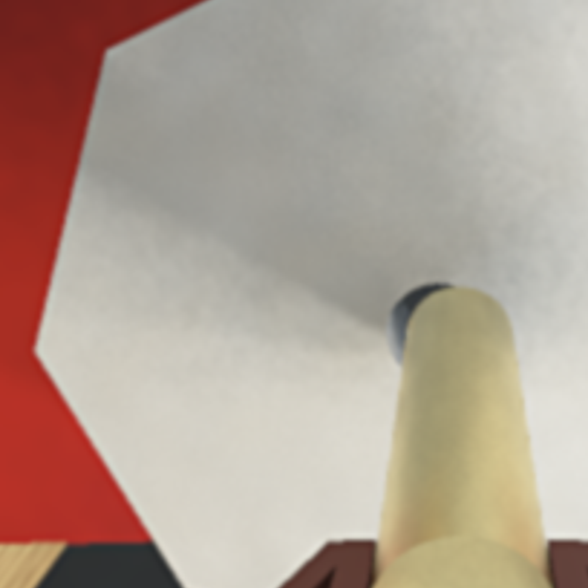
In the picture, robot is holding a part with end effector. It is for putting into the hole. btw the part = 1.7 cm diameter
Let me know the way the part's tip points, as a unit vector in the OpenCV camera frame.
[0.00, -0.40, 0.92]
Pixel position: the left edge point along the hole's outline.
(386, 332)
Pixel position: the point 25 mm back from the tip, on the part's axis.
(460, 396)
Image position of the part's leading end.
(460, 339)
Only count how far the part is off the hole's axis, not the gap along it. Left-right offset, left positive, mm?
-3.6 mm
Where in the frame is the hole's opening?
(438, 334)
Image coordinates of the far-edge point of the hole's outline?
(436, 383)
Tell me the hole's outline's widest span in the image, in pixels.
104
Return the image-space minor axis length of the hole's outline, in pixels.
99
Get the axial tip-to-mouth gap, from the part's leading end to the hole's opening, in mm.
11.1
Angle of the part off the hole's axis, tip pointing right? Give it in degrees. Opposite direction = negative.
0
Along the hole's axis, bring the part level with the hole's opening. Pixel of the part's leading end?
(460, 319)
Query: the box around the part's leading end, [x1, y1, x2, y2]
[406, 287, 513, 388]
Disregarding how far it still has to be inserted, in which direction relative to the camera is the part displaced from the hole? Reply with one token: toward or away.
toward
